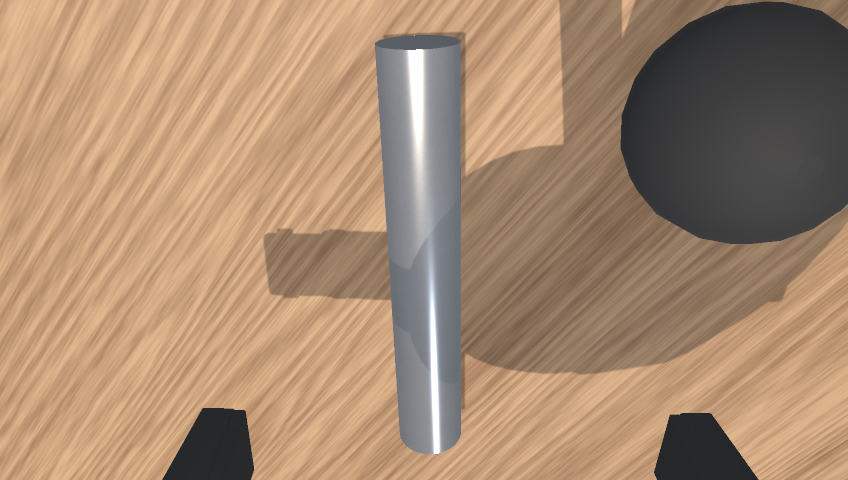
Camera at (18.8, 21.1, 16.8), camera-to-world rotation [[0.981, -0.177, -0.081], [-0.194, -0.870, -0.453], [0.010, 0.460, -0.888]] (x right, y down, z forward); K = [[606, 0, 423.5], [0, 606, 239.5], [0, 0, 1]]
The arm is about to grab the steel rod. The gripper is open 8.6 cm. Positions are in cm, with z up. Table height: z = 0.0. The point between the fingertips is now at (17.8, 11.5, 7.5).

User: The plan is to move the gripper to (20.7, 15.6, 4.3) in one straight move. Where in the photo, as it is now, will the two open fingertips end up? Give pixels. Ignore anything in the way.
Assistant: (356, 177) and (742, 183)

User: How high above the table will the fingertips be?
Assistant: 4.3 cm

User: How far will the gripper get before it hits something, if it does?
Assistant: About 4.3 cm

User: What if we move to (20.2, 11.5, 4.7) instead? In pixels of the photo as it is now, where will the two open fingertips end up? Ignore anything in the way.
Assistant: (372, 340) and (719, 344)
